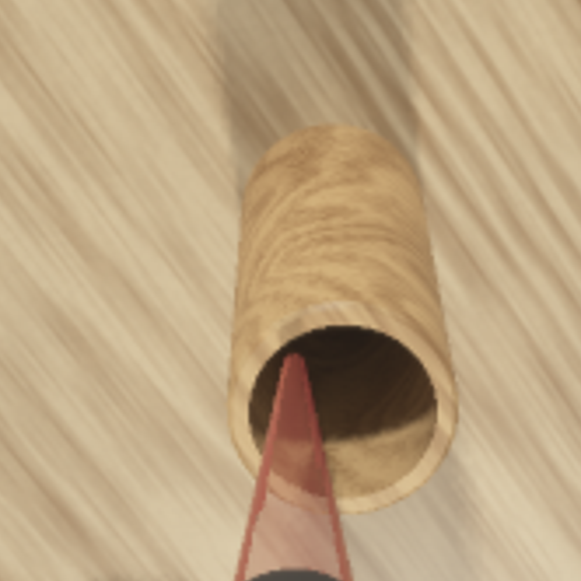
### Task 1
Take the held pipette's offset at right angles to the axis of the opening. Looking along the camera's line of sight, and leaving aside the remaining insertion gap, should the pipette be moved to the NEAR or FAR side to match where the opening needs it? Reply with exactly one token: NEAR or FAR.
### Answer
FAR
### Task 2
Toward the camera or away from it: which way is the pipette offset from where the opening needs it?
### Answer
Toward
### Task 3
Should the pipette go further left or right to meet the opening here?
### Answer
right
